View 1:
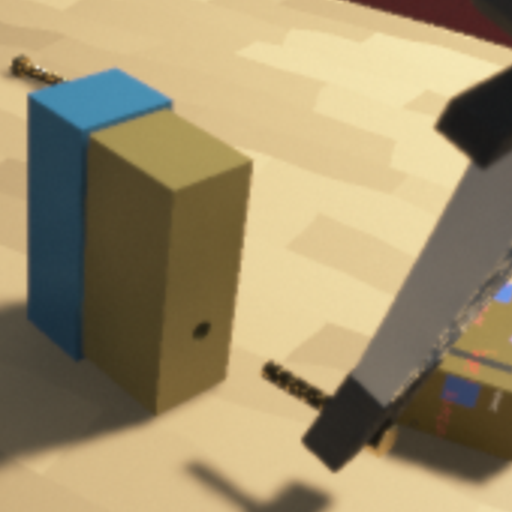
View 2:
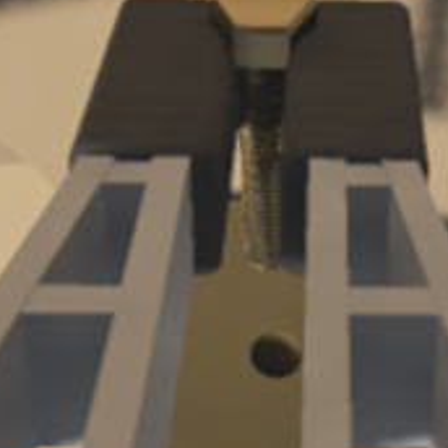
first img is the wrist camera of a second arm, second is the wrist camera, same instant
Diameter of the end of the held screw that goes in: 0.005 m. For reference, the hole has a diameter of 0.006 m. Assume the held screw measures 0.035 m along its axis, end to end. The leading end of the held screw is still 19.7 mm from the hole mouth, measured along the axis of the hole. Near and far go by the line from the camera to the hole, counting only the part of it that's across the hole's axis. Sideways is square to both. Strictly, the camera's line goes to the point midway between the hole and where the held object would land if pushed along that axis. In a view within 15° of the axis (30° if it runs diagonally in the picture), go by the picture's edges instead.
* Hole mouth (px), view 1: [201, 331]
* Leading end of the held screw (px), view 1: [266, 368]
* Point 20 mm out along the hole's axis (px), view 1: [258, 374]
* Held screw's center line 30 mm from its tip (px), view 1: [370, 430]
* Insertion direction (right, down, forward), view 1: [-0.64, -0.46, 0.61]
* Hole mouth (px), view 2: [276, 355]
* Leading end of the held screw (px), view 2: [269, 252]
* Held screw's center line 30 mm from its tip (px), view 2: [264, 42]
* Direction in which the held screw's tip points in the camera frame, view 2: [-0.06, 0.69, 0.72]
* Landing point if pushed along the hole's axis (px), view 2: [250, 355]
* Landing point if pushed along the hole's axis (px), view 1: [210, 326]
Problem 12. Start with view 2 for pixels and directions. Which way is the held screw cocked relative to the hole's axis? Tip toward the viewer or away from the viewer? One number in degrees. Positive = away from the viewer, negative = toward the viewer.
1
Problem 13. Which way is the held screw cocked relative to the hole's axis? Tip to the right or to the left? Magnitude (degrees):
Right, 7°
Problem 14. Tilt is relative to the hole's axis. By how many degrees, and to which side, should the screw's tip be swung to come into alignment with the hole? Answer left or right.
7 degrees, left
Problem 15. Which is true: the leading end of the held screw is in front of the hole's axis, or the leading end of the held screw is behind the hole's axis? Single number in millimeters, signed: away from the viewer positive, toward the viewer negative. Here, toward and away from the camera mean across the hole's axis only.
-1
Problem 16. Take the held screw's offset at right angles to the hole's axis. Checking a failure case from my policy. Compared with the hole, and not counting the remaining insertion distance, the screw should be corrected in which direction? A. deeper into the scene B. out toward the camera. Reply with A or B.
A
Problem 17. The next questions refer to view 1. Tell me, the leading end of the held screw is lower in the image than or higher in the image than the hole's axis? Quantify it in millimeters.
Higher, 2 mm
